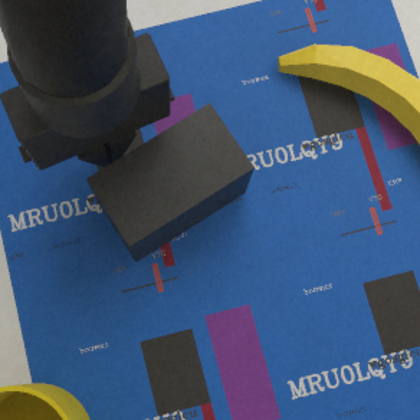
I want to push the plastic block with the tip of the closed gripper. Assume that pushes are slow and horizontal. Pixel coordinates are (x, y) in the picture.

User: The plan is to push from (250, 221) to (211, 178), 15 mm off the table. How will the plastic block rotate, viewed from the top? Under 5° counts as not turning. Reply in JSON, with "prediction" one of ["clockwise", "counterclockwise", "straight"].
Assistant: {"prediction": "counterclockwise"}
